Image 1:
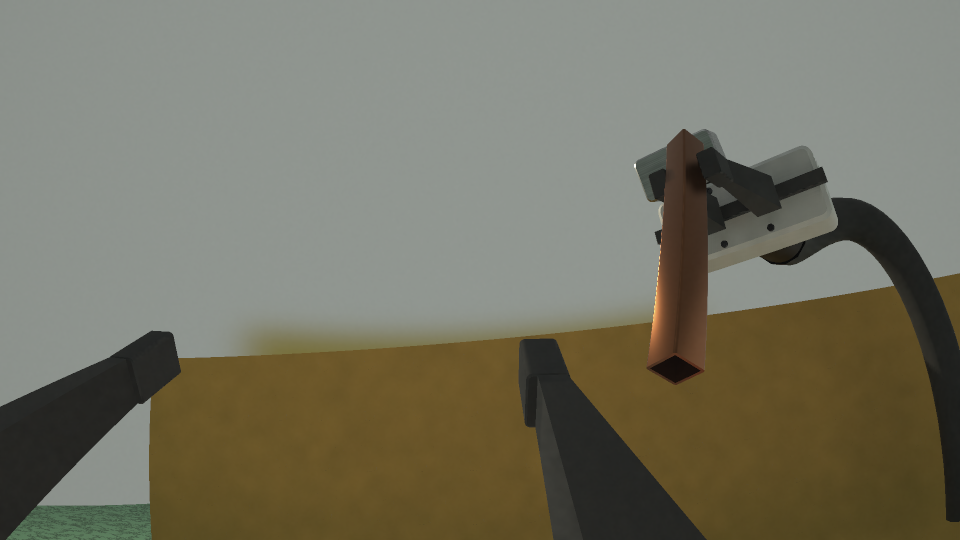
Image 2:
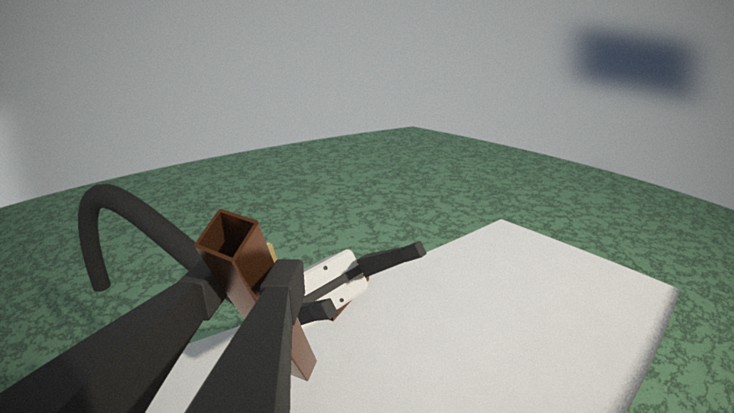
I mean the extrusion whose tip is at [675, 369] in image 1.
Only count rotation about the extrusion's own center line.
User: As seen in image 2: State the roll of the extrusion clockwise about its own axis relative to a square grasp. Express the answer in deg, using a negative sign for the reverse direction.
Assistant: 19.6
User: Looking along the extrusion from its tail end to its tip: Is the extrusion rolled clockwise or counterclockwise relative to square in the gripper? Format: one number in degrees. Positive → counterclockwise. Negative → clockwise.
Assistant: -19.6
